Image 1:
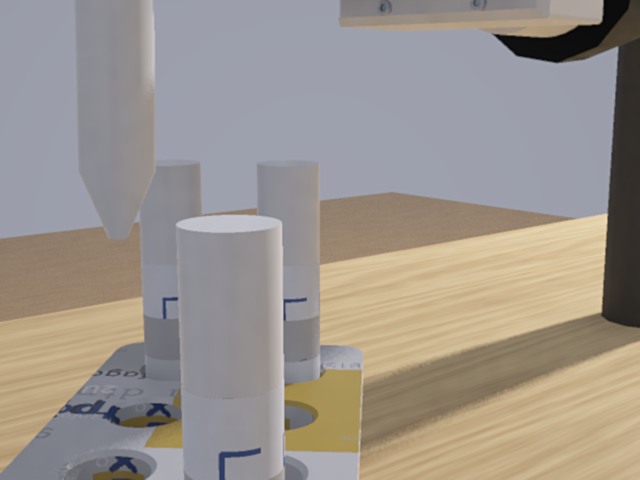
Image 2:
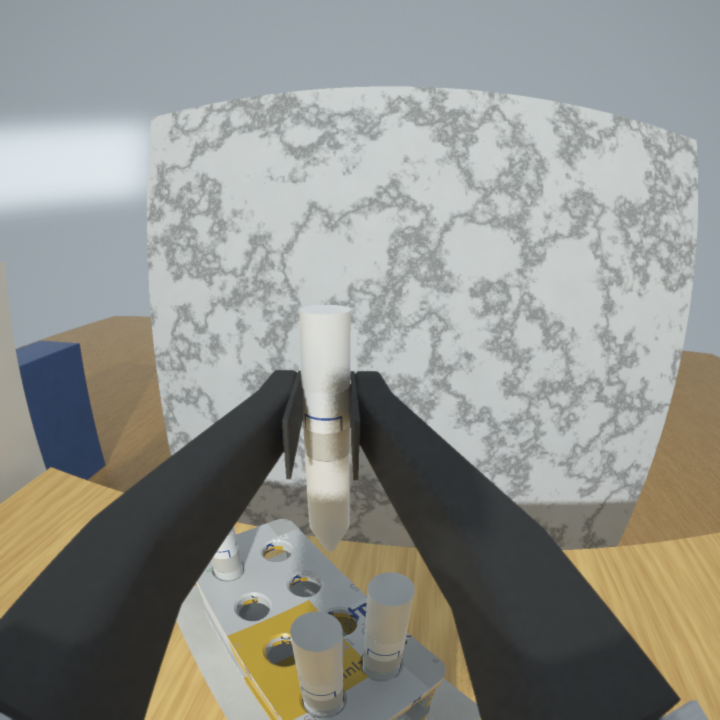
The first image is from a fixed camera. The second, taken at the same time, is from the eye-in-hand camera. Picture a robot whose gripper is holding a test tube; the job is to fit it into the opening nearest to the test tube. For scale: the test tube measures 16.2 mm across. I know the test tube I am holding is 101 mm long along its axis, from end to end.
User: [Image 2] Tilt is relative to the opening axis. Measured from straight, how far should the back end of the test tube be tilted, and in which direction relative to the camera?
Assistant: 2°, away from the camera
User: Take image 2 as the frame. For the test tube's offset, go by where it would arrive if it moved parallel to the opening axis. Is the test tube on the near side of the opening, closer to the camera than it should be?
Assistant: No
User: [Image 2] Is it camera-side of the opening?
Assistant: No.
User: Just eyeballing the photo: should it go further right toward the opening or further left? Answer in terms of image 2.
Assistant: It should go further right.
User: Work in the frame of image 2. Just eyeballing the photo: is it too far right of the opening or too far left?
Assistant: It's too far left.
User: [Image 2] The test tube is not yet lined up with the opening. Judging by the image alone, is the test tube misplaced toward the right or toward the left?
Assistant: Toward the left
